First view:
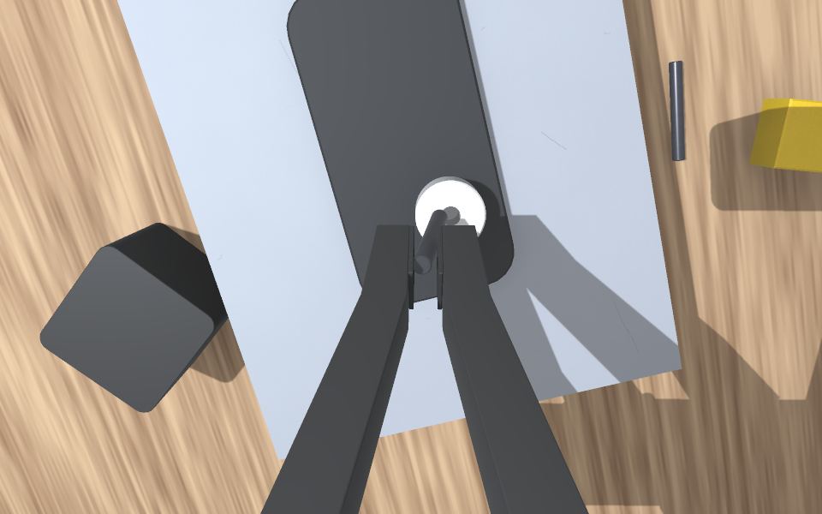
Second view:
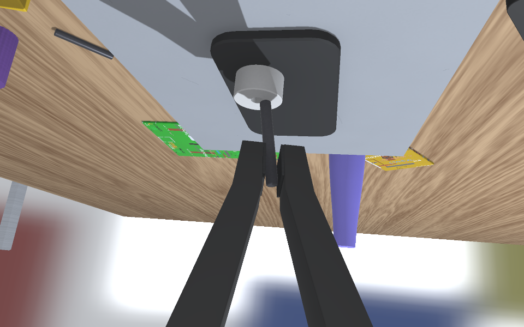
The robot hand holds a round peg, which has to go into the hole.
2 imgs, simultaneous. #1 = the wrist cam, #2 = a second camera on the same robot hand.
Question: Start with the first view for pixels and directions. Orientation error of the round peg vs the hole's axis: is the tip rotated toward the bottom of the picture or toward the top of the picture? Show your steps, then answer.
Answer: Tip at (439, 217)
30 mm back along its center line: (424, 257)
If it were straight, that would be at (444, 241)
The difference has a component of 17.1 px toward the bottom of the picture
At about 4.34 px/mm, that's 17.1 / 4.34 = 3.9 mm
Its back end leans asin(3.9 / 30) = 7° that way, so its tip points toward the top of the picture
Answer: up

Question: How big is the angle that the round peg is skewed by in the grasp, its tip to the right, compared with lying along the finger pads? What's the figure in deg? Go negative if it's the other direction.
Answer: 8

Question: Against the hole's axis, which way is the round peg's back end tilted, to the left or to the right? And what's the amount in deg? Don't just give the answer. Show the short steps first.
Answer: Tip at (439, 217)
30 mm back along its center line: (424, 257)
If it were straight, that would be at (444, 241)
The difference has a component of 19.3 px to the left
At about 4.47 px/mm, that's 19.3 / 4.47 = 4.3 mm
Its back end leans asin(4.3 / 30) = 8° that way, so its tip points to the right
Answer: left, 8°

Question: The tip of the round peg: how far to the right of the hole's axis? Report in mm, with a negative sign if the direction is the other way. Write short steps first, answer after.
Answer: Tip at (439, 217), hole at (450, 216)
Gap along the axis ≈ 0.5 mm
Pushed straight in, it lands at (439, 216)
Its miss has a component of 11.1 px to the left
Scale that way ≈ 3.68 px/mm
Offset = 11.1 / 3.68 = 3.0 mm
Answer: -3.0

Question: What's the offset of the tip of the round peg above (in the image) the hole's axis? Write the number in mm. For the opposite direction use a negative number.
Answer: -0.2

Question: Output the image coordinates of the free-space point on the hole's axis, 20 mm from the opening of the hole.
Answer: (454, 231)

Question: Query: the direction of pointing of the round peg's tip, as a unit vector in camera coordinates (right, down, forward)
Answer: [0.16, -0.37, 0.92]

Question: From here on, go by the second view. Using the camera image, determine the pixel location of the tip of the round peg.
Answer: (265, 102)

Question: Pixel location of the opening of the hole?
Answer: (257, 100)

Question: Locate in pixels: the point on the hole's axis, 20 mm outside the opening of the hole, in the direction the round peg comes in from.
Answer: (252, 148)

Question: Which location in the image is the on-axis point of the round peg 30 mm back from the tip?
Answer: (271, 173)

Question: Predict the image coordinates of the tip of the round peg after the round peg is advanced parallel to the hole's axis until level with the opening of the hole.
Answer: (265, 101)
